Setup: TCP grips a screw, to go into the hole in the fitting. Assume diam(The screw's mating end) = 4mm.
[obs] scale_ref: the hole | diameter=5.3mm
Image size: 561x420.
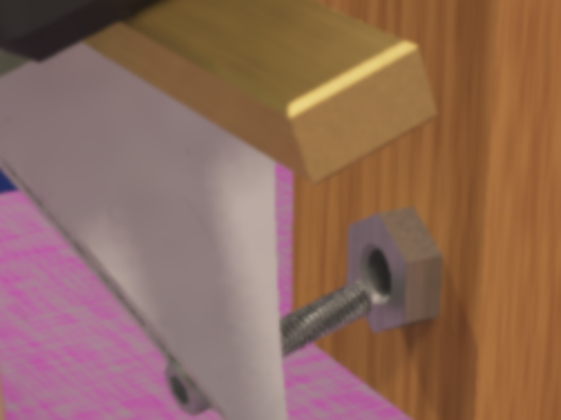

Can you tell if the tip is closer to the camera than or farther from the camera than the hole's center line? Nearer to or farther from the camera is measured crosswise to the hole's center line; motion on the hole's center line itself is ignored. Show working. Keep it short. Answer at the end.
Tip at (363, 296), hole at (375, 273)
Gap along the axis ≈ 1.4 mm
Pushed straight in, it lands at (374, 293)
Its miss has a component of 4.5 px farther from the camera
Scale that way ≈ 4.53 px/mm
Offset = 4.5 / 4.53 = 1.0 mm
So: farther
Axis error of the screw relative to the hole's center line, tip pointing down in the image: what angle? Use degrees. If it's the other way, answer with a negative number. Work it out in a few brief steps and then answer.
Tip at (363, 296)
20 mm back along its center line: (208, 375)
If it were straight, that would be at (193, 330)
The difference has a component of 47.1 px down in the image
At about 9.8 px/mm, that's 47.1 / 9.8 = 4.8 mm
Its rear end leans asin(4.8 / 20) = 14° that way, so its tip points up in the image
So: -14
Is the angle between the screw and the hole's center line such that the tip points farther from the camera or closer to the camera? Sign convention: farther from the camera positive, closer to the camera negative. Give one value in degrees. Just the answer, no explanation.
1
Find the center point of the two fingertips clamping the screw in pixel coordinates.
(238, 413)
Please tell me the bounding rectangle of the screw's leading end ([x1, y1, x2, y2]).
[351, 279, 374, 313]
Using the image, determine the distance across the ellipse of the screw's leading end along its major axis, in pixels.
37
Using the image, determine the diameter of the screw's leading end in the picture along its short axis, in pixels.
18
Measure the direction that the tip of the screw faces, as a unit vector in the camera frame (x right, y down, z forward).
[0.82, -0.41, 0.39]
